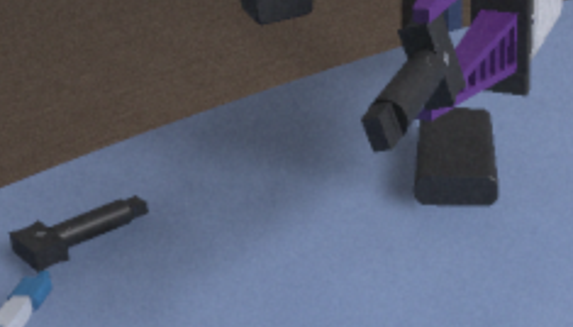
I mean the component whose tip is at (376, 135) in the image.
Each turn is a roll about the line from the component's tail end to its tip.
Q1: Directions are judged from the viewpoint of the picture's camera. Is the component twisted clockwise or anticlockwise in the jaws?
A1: anticlockwise

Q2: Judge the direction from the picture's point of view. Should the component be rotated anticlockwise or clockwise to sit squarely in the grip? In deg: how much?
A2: clockwise, 18 deg
